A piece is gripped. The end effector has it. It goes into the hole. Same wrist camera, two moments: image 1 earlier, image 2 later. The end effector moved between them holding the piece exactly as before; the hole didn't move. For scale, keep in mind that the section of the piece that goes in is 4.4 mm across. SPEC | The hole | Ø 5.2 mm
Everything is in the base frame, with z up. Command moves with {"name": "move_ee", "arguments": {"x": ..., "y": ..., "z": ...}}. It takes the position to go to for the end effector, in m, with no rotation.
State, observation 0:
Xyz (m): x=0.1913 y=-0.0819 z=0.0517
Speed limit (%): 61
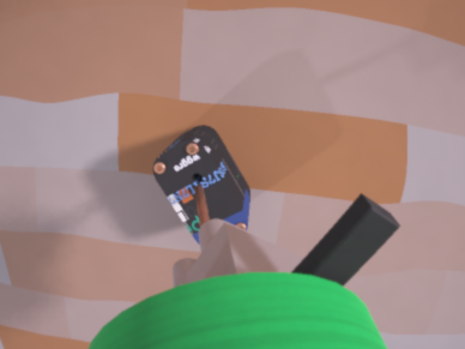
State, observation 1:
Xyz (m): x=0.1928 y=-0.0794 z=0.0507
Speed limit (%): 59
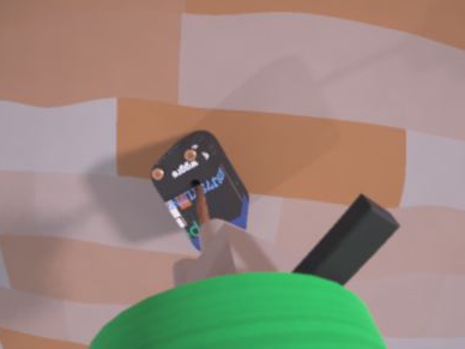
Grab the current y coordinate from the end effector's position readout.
-0.0794
